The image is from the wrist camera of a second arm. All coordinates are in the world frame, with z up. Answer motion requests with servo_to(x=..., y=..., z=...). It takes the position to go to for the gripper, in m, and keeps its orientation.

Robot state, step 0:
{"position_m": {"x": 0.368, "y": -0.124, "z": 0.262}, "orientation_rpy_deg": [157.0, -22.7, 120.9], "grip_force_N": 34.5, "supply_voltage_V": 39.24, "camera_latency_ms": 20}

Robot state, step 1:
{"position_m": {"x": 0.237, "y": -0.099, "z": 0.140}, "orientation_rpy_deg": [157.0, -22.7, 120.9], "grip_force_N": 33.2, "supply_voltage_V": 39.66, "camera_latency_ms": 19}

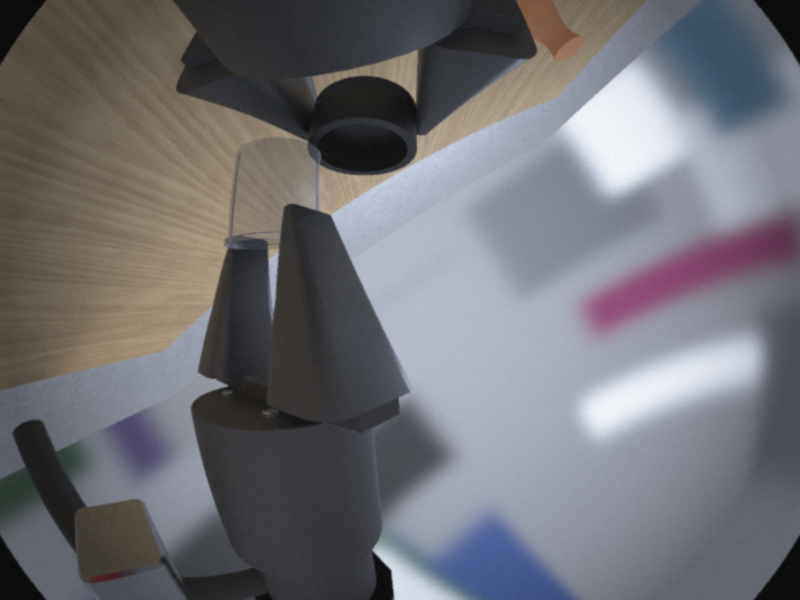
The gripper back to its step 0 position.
servo_to(x=0.368, y=-0.124, z=0.262)
